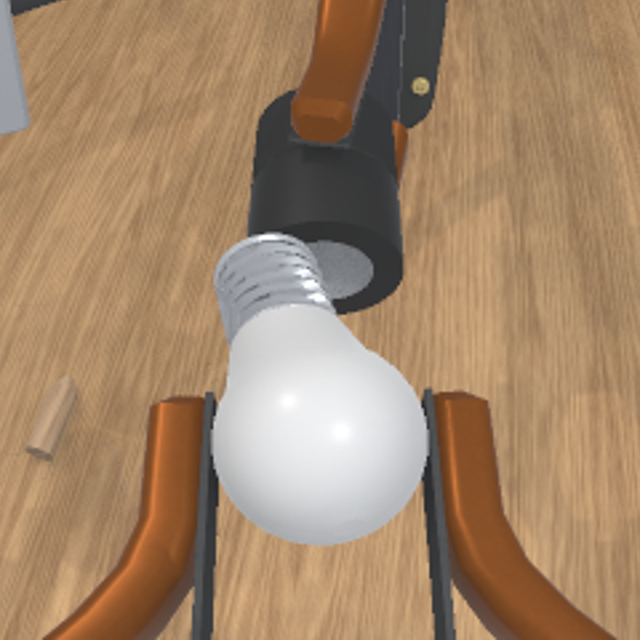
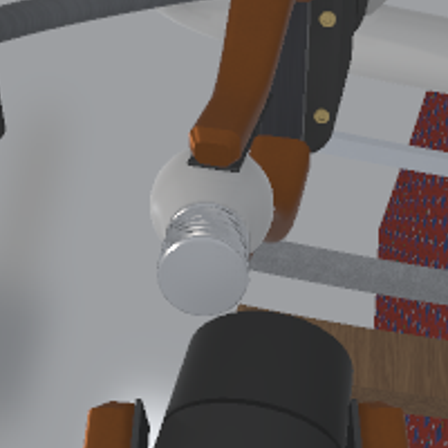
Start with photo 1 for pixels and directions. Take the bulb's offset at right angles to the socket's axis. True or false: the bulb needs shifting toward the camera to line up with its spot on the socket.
False

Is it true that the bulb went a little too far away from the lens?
No

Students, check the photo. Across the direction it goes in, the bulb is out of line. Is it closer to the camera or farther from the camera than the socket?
Closer

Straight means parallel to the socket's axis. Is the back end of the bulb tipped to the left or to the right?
right

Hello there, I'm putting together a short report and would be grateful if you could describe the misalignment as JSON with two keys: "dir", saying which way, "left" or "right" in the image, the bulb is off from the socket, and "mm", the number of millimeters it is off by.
{"dir": "left", "mm": 10.1}

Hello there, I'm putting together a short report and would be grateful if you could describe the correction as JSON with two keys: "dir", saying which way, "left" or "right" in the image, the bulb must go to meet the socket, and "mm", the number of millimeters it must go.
{"dir": "right", "mm": 10.1}

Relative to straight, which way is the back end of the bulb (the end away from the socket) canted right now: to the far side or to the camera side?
Camera side

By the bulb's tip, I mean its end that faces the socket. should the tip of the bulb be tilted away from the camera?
no
